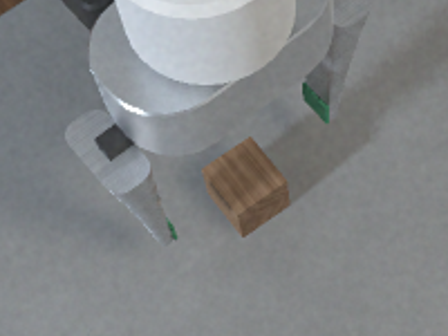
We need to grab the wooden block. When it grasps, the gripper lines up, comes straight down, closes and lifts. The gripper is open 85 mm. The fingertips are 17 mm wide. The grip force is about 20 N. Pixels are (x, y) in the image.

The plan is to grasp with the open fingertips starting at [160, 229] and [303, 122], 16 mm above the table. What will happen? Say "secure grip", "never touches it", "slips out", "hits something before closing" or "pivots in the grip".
secure grip
